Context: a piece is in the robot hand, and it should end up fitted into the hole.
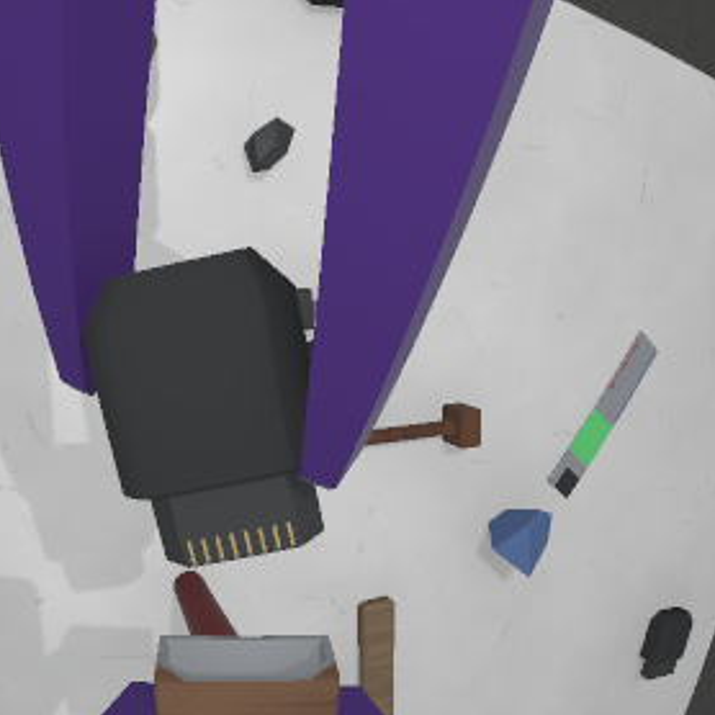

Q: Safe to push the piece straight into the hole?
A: No. Swing the piece's back end 13° right, pivoting on its tip. Turn it 3° counterclockwise, as seen from its back end. Move the piece 2.4 mm closer to the camera. Then guide it straight in.
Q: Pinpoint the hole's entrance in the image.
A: (246, 657)
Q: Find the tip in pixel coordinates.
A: (245, 544)
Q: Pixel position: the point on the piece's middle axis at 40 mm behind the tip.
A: (181, 269)
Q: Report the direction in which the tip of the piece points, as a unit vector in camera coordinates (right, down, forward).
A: [0.21, 0.98, 0.04]
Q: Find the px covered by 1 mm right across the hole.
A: 6.8
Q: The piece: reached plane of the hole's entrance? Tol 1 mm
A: no
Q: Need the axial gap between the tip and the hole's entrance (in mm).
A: 17.8 mm
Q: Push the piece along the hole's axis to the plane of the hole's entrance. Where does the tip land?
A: (243, 649)
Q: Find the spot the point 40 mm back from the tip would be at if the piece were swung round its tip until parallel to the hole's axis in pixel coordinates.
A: (251, 262)
